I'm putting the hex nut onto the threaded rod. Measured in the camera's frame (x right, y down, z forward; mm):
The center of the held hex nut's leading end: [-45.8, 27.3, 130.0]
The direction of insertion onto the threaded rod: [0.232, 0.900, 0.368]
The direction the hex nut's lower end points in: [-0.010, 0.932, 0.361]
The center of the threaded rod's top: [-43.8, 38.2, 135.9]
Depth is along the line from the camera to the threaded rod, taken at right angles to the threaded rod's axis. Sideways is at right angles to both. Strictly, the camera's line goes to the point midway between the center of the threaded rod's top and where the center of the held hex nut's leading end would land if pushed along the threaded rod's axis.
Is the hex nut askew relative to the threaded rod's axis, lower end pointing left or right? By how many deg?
13° left

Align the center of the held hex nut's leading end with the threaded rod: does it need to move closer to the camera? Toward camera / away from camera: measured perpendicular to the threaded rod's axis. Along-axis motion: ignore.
no

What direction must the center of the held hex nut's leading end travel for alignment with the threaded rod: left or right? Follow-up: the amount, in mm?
0 mm
